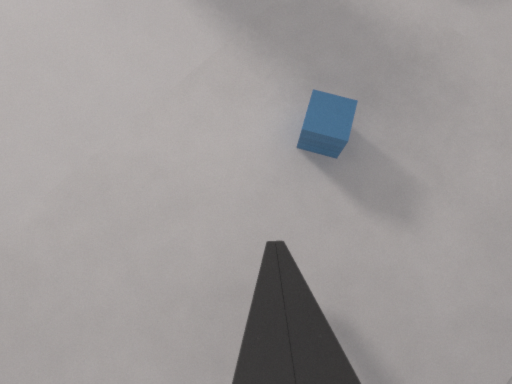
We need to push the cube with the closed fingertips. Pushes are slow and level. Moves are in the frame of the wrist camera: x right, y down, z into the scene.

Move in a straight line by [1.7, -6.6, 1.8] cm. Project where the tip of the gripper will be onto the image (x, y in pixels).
[302, 122]

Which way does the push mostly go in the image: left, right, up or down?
up

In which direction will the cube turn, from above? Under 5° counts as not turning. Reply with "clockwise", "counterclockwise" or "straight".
clockwise

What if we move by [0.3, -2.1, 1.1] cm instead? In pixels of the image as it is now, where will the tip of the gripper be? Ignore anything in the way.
[278, 203]

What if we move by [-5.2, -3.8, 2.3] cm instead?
[182, 173]
